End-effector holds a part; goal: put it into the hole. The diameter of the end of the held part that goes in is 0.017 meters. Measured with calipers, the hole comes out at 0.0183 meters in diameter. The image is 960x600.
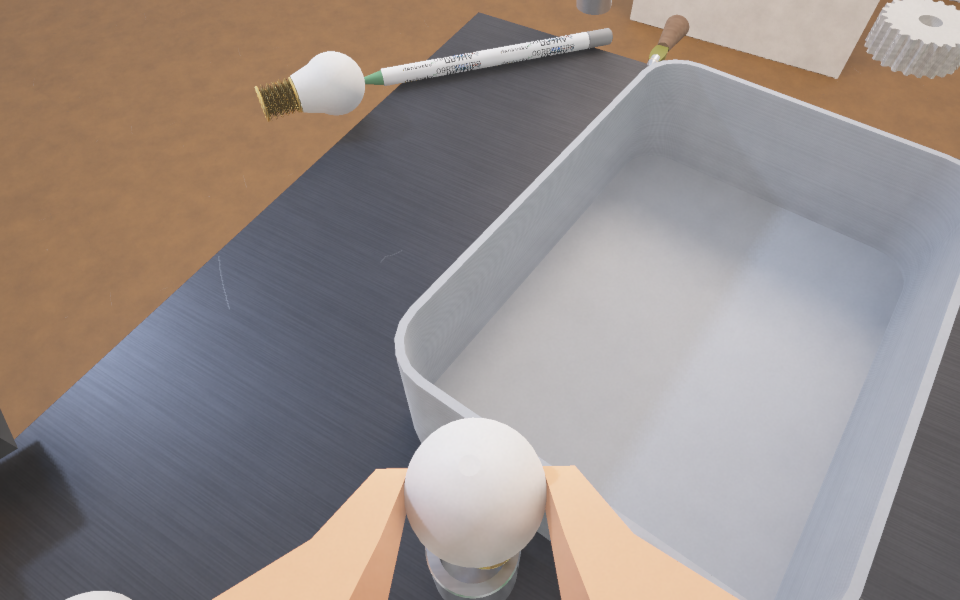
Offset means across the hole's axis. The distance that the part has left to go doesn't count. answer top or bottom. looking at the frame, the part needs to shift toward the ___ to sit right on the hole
bottom
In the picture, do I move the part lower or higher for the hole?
Move it lower in the picture.
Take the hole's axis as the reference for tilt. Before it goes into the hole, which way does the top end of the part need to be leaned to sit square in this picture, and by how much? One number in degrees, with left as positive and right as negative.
-3°
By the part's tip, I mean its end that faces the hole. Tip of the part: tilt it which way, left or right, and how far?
3° to the left
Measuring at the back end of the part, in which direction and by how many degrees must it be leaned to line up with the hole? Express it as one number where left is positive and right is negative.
-3°
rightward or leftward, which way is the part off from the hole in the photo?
rightward
